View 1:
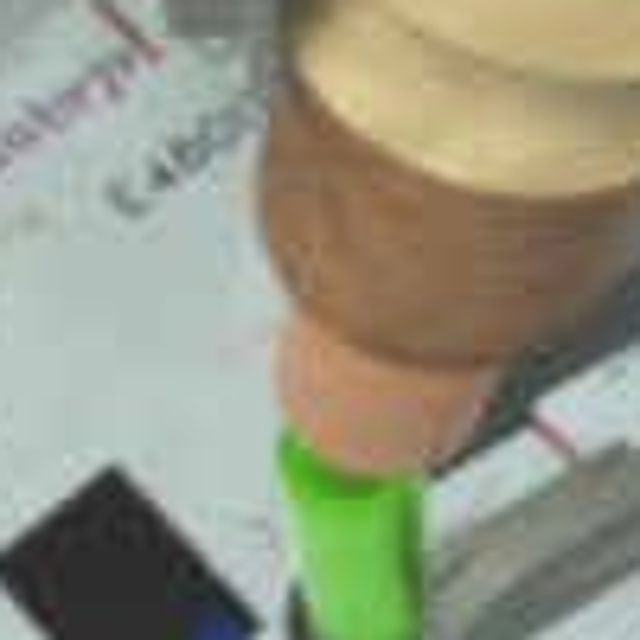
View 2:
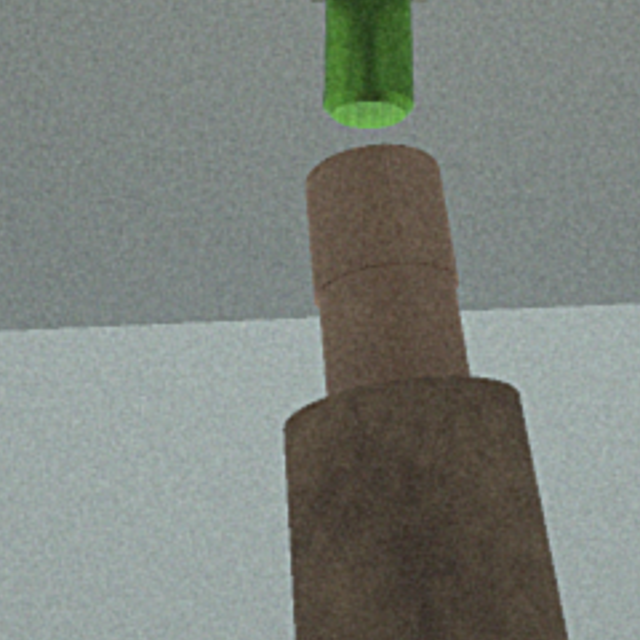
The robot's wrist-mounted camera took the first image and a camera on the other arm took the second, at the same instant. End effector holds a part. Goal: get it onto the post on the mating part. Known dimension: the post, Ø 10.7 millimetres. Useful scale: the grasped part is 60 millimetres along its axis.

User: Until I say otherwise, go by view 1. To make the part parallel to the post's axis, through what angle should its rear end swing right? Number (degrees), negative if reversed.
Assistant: -11.2

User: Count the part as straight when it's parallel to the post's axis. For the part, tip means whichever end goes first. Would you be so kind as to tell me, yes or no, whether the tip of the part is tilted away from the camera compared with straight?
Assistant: Yes

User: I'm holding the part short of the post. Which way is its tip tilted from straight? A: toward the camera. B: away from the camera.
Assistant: B

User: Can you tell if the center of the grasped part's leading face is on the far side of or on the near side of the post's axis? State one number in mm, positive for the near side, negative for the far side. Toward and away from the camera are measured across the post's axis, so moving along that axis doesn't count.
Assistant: -0.8

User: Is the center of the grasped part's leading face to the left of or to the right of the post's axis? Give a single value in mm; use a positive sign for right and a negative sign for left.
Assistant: 2.8

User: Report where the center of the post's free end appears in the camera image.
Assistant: (348, 444)

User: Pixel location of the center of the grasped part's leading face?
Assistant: (379, 378)

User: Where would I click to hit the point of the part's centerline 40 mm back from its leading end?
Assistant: (485, 68)

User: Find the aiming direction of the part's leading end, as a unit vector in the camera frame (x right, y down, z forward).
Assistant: [-0.21, 0.53, 0.82]

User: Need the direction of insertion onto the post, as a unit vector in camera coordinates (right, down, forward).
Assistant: [-0.02, 0.55, 0.84]

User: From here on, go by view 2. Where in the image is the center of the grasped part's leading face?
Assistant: (372, 176)

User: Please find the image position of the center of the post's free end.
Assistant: (368, 115)

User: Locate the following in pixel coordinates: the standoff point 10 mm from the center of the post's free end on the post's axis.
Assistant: (368, 200)

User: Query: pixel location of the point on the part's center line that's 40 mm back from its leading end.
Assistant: (426, 603)

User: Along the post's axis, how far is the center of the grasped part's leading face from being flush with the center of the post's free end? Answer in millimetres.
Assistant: 8.2 mm

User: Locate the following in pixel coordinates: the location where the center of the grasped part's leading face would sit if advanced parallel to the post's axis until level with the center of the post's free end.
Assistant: (372, 106)

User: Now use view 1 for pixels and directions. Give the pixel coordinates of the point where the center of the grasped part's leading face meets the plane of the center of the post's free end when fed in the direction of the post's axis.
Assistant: (385, 427)
